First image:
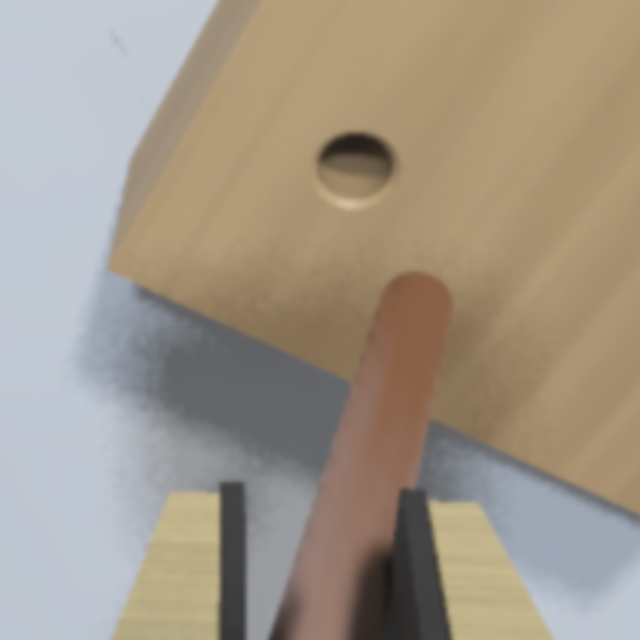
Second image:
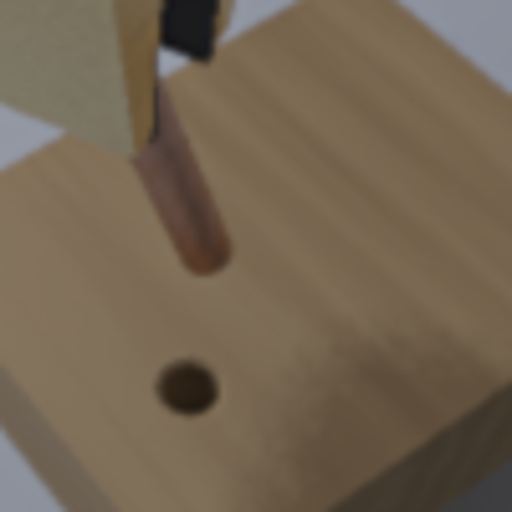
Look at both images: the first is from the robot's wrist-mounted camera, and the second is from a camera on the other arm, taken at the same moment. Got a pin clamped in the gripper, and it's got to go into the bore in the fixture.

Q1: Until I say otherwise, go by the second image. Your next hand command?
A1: Swing the pin's tail end 12.2° right and 6.2° away from the camera, pivoting on its leading end. Shift the pin 2 mm left and 3 mm towards the camera. Then push it straight in.
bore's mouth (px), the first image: (354, 170)
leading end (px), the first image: (416, 304)
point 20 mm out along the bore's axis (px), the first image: (363, 296)
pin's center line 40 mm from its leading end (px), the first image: (326, 633)
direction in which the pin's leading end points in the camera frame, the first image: [0.30, -0.41, 0.86]
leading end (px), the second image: (206, 252)
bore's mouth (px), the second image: (190, 387)
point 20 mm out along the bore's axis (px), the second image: (185, 282)
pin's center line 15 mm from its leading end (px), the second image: (170, 173)
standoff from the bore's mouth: 20 mm
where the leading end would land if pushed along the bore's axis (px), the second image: (209, 360)
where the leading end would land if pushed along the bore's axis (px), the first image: (401, 175)
